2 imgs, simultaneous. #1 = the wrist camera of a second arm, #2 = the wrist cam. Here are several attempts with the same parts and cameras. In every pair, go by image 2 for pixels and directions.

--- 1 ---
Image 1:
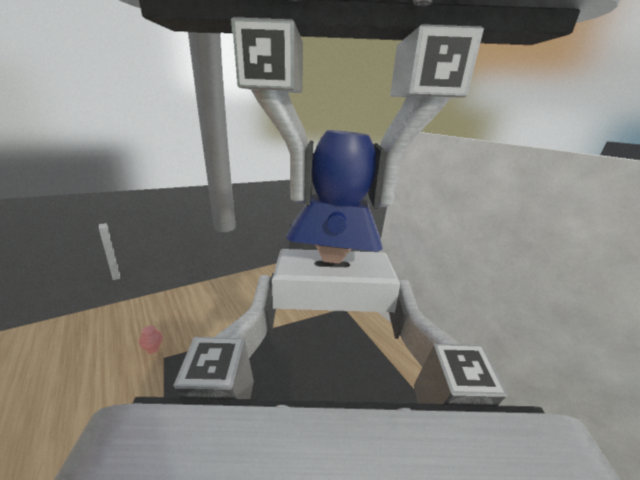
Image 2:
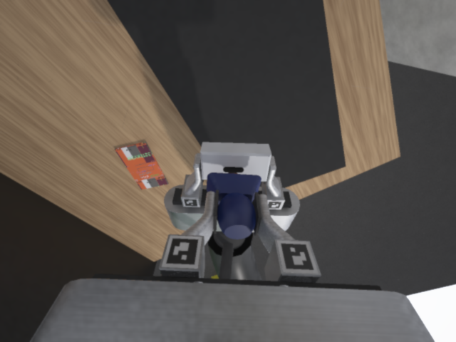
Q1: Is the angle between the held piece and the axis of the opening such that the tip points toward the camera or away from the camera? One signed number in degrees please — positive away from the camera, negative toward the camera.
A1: -1
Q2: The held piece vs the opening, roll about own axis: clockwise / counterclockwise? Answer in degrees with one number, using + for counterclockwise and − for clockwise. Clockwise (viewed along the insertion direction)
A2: -5
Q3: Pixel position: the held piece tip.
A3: (232, 173)
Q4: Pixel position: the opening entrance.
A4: (233, 169)

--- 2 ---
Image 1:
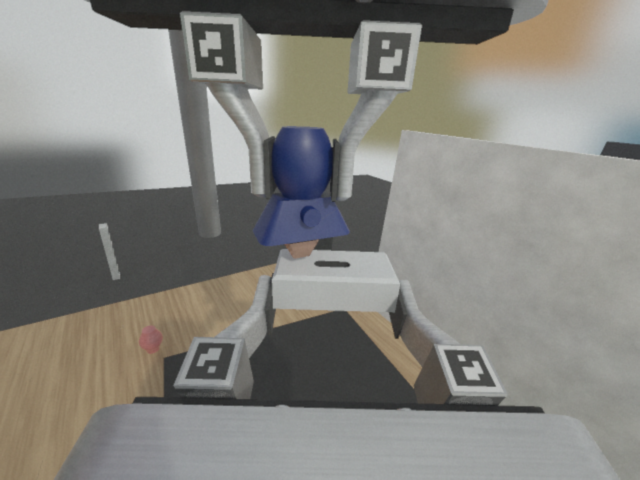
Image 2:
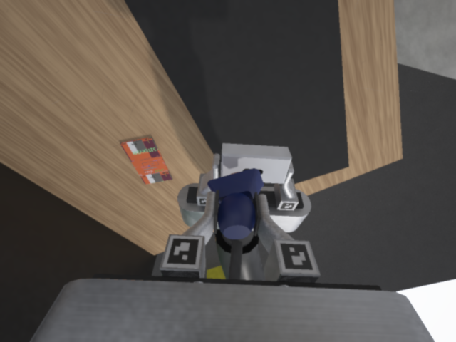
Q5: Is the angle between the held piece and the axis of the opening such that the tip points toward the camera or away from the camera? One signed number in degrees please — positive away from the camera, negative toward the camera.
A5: 0
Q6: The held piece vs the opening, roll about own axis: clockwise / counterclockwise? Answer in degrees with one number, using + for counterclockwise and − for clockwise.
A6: 24
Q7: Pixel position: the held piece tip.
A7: (235, 173)
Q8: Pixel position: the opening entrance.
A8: (252, 171)

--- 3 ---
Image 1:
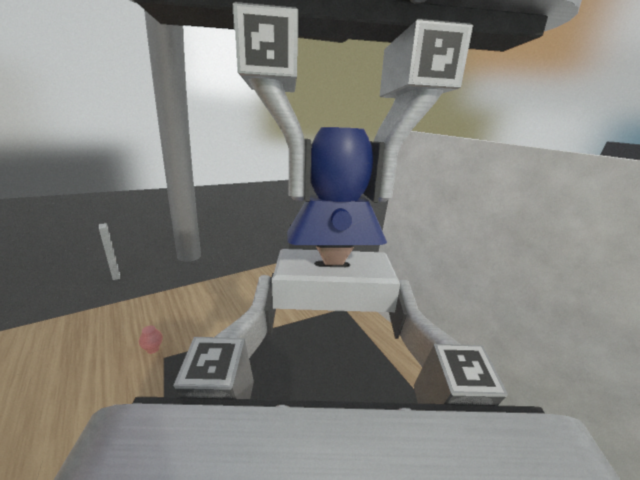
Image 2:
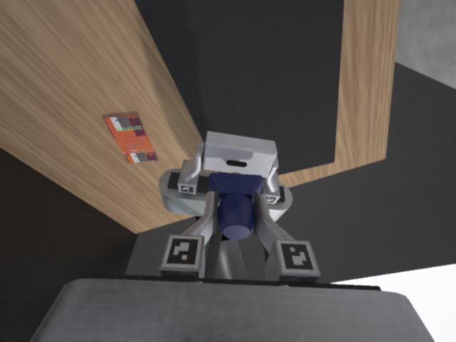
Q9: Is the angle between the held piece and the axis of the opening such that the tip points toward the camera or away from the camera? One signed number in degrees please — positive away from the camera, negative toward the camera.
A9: 5
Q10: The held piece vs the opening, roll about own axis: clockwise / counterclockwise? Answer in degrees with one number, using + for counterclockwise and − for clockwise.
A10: 6
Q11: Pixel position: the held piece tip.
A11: (235, 173)
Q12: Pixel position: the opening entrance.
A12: (236, 163)

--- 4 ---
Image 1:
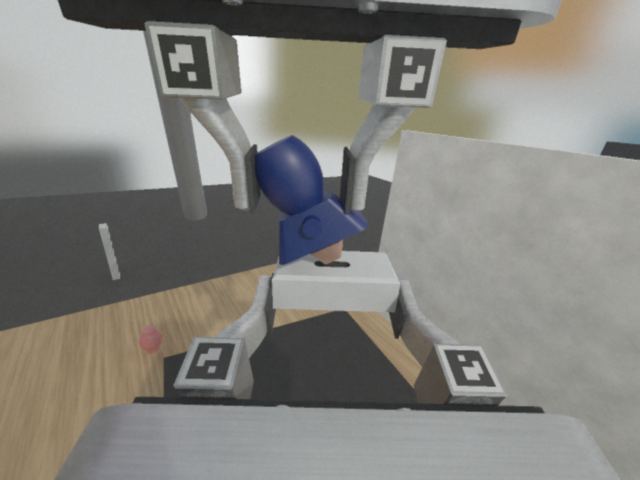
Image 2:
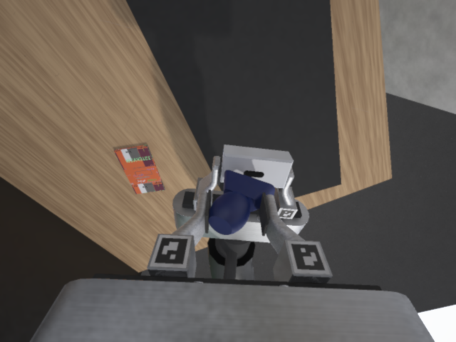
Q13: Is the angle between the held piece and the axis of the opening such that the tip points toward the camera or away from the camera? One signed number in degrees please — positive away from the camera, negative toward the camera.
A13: 7
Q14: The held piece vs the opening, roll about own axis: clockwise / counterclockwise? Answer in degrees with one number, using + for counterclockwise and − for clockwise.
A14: 3
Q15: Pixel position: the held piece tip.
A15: (253, 179)
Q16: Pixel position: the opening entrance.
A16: (253, 174)
